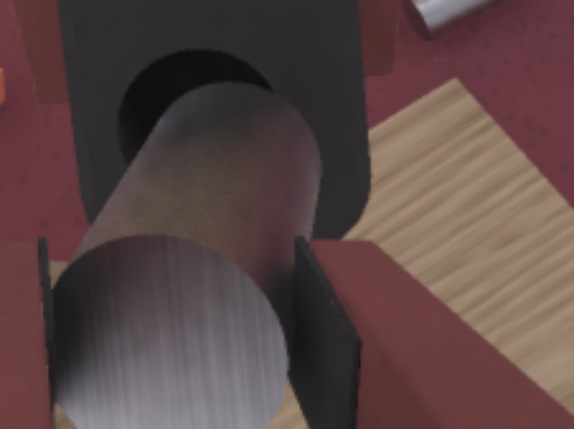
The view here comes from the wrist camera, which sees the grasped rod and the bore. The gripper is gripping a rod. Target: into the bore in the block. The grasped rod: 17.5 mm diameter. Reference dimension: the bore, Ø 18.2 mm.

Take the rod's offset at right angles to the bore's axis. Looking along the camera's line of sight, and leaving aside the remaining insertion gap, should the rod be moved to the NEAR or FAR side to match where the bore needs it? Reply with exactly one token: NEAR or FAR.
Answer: NEAR
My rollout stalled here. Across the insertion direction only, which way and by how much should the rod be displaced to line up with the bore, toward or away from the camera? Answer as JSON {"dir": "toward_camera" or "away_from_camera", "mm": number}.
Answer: {"dir": "toward_camera", "mm": 1.1}
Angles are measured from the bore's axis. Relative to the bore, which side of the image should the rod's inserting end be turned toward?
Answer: Left
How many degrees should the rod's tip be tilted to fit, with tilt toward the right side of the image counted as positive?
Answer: -9°
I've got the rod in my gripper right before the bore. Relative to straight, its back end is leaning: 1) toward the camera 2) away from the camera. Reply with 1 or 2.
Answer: 1
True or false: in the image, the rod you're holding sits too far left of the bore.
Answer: False
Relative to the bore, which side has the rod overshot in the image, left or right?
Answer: Right
